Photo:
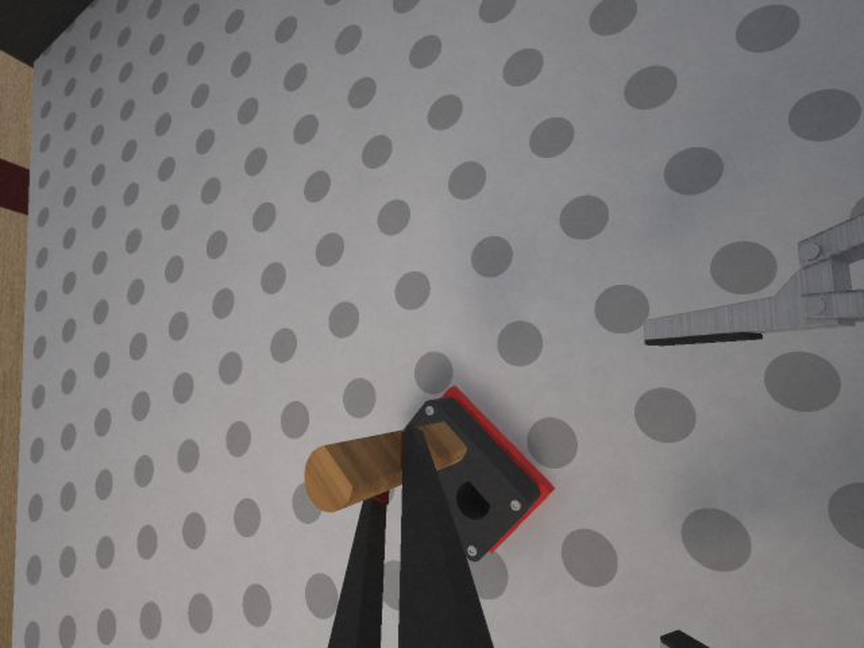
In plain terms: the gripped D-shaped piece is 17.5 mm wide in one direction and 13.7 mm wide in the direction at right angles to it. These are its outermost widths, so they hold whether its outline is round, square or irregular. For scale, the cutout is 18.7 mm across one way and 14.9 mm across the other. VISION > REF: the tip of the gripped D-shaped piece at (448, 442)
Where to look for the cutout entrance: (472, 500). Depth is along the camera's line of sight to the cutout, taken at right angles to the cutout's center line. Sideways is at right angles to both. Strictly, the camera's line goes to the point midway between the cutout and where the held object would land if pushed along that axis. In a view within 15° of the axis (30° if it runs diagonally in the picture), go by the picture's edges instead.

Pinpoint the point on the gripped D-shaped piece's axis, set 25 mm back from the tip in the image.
(418, 451)
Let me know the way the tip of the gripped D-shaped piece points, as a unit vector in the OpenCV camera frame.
[0.48, 0.11, 0.87]
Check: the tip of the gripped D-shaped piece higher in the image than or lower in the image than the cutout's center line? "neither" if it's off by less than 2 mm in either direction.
higher
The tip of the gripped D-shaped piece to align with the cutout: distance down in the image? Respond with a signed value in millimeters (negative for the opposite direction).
27
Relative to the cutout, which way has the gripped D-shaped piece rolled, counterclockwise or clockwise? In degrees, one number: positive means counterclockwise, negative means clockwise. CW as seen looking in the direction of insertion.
-1
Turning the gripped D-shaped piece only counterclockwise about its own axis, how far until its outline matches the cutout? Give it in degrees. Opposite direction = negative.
1
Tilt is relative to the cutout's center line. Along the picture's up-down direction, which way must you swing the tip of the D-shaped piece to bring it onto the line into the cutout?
Upward
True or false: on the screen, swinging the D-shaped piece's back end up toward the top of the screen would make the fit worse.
True
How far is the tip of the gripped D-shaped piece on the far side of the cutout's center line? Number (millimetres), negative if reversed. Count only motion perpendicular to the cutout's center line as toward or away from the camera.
-24
